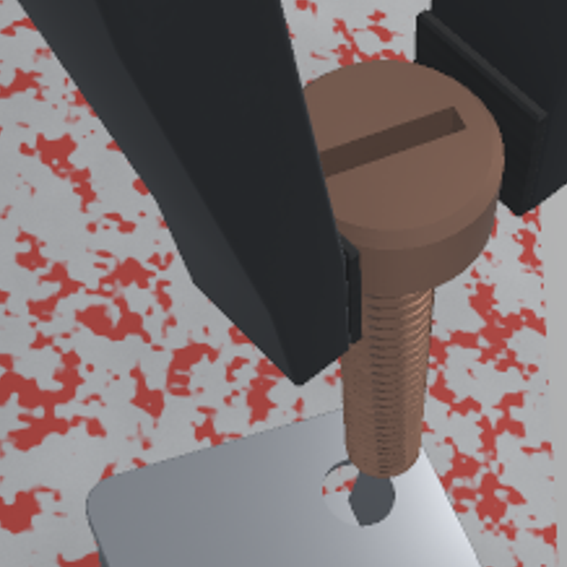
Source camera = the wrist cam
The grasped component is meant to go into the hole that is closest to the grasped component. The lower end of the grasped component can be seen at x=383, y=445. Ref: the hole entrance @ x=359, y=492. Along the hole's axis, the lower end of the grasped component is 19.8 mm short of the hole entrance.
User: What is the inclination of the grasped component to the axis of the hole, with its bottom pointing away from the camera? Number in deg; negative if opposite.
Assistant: 5
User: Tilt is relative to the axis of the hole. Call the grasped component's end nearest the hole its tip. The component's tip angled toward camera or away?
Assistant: away
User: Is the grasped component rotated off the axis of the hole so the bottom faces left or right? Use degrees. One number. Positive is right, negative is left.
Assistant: 11
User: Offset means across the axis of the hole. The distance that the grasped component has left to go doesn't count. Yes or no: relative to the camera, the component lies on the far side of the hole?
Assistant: Yes
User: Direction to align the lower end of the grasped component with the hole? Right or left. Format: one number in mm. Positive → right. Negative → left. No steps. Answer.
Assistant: -0.8
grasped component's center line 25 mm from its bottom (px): x=384, y=379
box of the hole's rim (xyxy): [322, 458, 395, 526]
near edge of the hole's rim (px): x=345, y=522
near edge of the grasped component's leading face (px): x=370, y=475
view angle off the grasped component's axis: 28°
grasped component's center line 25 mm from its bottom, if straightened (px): x=411, y=380
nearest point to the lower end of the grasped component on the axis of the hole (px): x=376, y=450
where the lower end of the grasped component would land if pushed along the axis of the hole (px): x=364, y=487
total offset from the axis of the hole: 1.8 mm
